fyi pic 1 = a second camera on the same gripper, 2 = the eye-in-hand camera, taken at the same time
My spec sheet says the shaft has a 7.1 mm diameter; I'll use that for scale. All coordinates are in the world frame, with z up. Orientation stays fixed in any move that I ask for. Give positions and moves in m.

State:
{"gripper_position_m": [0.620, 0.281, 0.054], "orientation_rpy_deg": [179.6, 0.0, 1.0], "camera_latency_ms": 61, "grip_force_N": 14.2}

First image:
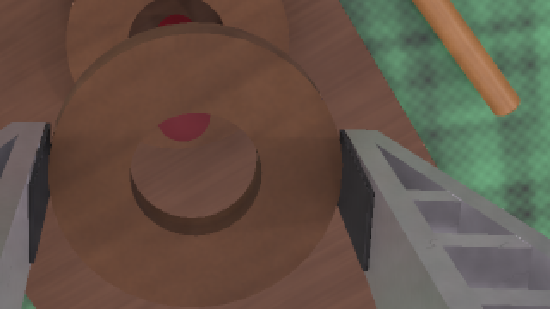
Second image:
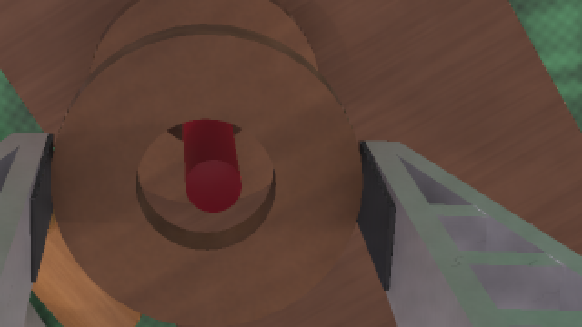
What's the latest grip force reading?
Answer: 14.2 N
